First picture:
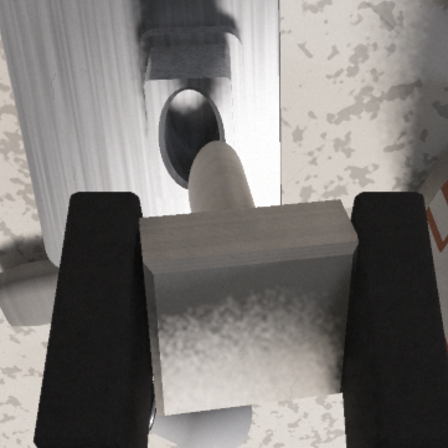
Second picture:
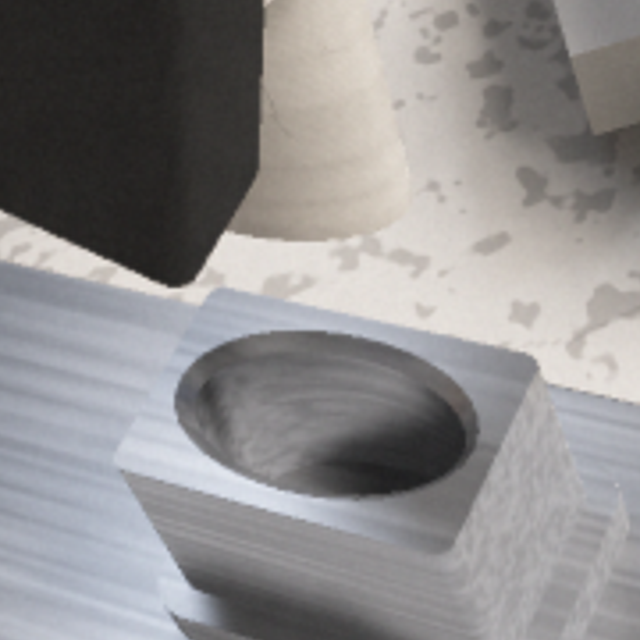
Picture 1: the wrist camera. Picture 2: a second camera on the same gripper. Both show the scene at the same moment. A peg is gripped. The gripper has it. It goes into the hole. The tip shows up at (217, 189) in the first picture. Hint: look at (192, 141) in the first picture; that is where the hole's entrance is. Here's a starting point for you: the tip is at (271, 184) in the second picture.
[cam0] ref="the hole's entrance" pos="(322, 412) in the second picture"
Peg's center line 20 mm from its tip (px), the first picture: (237, 271)
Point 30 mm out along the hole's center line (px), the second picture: (153, 64)
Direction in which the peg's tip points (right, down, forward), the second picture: [0.24, 0.73, 0.63]
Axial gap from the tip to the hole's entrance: 15.8 mm
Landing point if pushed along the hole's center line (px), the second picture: (348, 355)
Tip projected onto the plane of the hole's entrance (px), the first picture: (217, 138)

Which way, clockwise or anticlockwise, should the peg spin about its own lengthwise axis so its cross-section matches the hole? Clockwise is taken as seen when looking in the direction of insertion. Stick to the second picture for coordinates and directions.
Anticlockwise

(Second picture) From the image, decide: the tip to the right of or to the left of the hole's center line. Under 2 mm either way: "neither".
Right

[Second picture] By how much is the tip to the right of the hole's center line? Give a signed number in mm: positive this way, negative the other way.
2.9

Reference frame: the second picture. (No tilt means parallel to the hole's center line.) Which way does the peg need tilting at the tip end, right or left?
Right

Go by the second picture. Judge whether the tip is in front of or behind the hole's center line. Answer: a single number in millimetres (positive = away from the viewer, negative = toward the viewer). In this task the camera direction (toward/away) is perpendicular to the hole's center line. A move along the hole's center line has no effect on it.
3.1

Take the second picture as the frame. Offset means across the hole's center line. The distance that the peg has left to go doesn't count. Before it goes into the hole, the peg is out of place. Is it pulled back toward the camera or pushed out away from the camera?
Pushed out

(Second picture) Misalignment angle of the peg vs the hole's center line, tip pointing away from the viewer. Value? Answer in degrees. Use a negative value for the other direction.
-4.8

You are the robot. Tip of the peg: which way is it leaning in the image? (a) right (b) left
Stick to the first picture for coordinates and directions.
b

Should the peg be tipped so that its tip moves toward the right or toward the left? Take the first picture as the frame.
Its tip should move toward the right.
